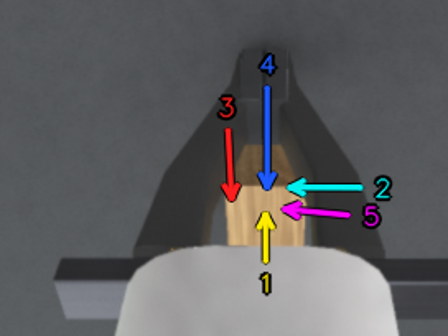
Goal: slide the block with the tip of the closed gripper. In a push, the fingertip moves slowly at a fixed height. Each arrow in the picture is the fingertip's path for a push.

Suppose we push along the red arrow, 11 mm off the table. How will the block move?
It slides, and turns counterclockwise by about 30° (seen from above).
